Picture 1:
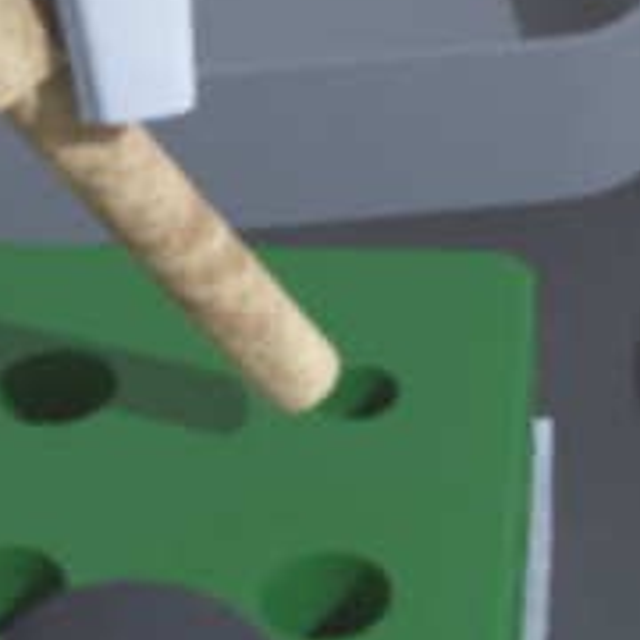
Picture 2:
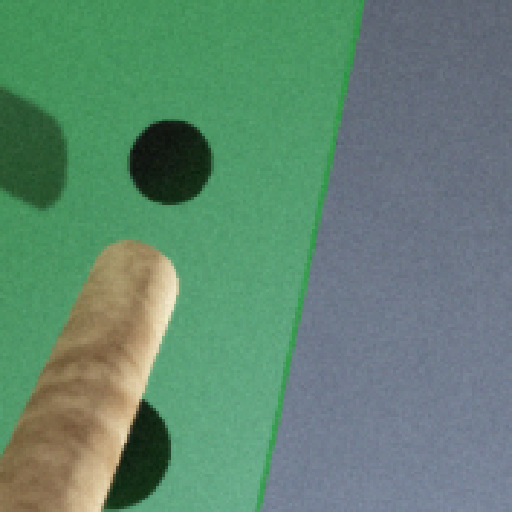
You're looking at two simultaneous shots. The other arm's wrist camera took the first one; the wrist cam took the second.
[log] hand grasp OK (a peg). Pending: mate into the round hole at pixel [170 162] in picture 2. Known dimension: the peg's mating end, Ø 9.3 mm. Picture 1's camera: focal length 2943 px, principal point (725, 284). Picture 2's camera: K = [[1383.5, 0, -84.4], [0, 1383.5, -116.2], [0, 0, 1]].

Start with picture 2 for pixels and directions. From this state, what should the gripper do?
Swing the peg's back end 25° right and 13° up in the image, pivoting on its tip. Shift the peg 6.9 mm right and 10.2 mm up in the image. Then push it straight in.
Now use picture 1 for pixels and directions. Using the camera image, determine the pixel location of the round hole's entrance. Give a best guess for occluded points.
(356, 392)
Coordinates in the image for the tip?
(299, 375)
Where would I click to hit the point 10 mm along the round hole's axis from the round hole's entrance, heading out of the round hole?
(352, 323)
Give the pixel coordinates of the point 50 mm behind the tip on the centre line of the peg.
(66, 114)
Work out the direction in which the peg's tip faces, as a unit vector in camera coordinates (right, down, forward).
[0.34, 0.53, 0.78]
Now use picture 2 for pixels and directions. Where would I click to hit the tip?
(135, 280)
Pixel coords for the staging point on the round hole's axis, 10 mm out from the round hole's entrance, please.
(194, 182)
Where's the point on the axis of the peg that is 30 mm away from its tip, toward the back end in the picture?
(64, 448)
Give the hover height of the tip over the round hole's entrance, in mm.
11.4 mm
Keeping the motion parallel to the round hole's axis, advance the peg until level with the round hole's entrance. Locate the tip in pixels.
(112, 250)
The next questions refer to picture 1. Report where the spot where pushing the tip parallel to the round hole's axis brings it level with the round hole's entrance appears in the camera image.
(304, 455)
